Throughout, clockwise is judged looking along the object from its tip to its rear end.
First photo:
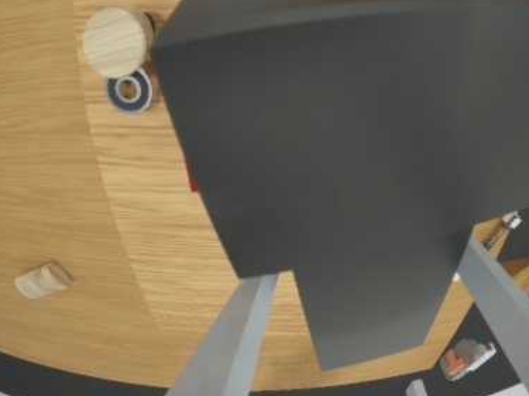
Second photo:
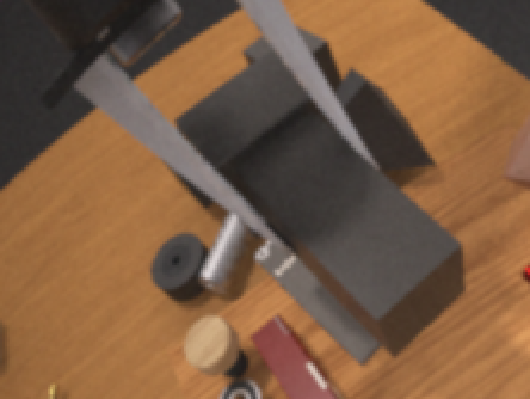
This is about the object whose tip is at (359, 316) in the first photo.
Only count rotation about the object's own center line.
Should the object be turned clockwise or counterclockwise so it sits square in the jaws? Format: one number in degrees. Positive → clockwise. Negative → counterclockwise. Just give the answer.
-12.6
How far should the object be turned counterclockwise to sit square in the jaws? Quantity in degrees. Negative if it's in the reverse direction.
12.6
